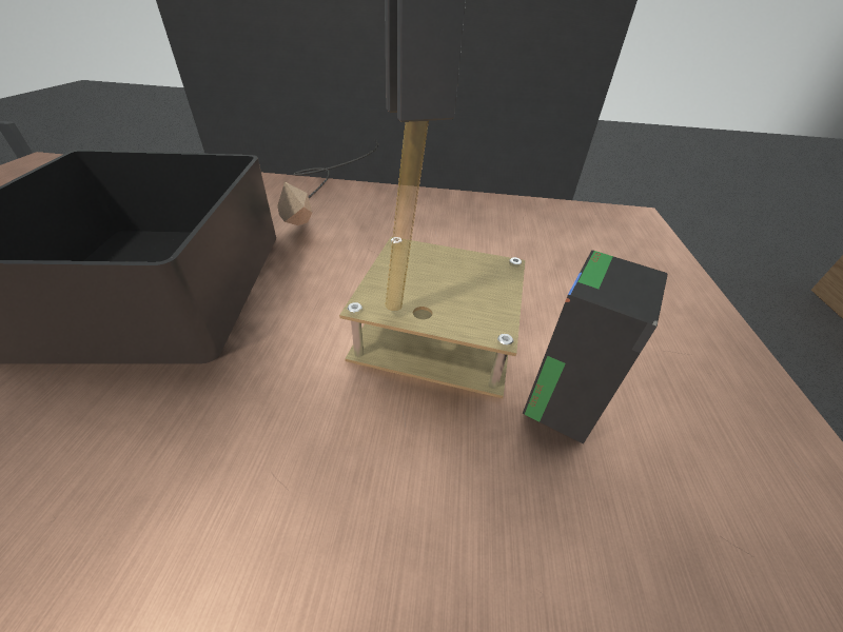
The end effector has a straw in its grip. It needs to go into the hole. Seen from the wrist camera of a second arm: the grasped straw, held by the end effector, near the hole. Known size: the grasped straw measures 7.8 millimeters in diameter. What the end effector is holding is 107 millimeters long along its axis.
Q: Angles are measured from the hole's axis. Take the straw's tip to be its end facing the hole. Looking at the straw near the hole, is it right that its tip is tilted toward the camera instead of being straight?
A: Yes
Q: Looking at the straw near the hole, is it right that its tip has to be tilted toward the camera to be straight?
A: No
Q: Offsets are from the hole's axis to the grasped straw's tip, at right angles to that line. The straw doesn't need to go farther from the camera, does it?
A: Yes, it does.
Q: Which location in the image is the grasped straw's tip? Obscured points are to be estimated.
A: [393, 305]
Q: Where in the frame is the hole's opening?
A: [422, 312]
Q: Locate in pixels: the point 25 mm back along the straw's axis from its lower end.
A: [399, 258]
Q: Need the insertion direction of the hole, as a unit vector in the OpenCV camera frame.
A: [-0.04, 0.75, 0.65]
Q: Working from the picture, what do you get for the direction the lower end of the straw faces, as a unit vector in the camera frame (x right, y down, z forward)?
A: [-0.14, 0.79, 0.60]
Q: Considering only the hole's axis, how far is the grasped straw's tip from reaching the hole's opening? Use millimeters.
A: 4.9 mm
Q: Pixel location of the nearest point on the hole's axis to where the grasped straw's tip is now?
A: [423, 304]
